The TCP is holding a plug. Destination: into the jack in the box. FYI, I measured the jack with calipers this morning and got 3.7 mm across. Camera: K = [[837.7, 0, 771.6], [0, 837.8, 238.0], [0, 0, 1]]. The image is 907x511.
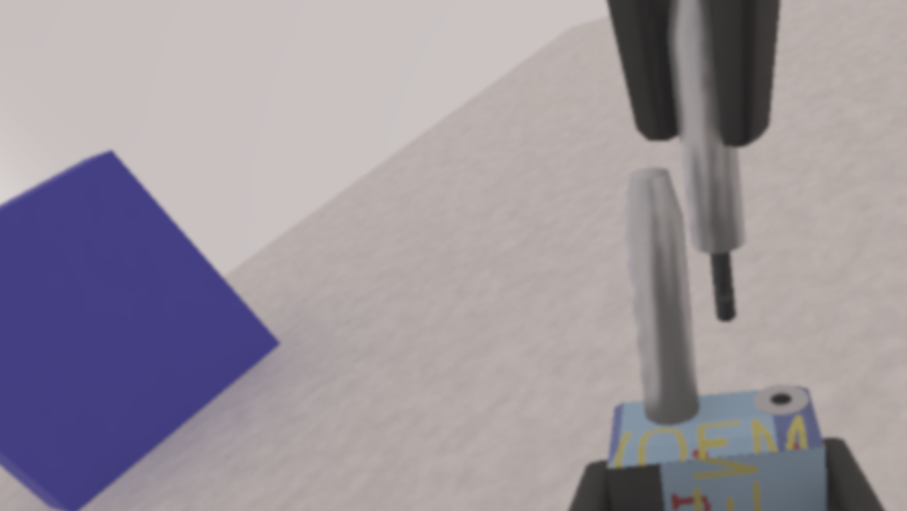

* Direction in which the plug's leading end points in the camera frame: [0.07, 0.92, 0.38]
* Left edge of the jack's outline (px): (769, 400)
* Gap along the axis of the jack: 11.4 mm
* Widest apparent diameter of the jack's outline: 22 px
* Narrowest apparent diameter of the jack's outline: 12 px

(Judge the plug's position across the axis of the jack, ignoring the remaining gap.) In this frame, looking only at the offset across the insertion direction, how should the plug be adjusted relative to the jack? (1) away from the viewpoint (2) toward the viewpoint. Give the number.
2
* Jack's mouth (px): (781, 399)
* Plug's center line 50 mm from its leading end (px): (695, 15)

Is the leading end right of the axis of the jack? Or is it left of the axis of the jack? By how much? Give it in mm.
Left, 8.3 mm

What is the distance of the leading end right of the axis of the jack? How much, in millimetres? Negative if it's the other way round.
-8.3
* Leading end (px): (726, 319)
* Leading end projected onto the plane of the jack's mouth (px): (730, 378)

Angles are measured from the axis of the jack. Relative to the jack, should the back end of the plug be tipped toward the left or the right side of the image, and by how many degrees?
Toward the right side, 1.6 degrees
